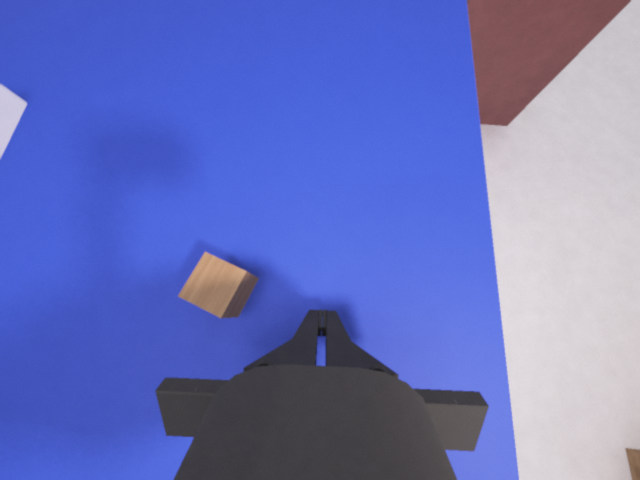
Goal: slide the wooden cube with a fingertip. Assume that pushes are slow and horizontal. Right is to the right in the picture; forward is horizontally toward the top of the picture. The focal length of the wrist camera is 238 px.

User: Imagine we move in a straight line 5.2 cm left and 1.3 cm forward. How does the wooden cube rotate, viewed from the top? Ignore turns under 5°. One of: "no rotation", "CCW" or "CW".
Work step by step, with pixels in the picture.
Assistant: The push goes from (322, 313) to (233, 289).
In the picture, it goes mostly left.
The center of mass is at (222, 286).
The push's line passes through the center of mass.
Pushing left, through the center of mass, slides it with almost no turn.
Answer: no rotation
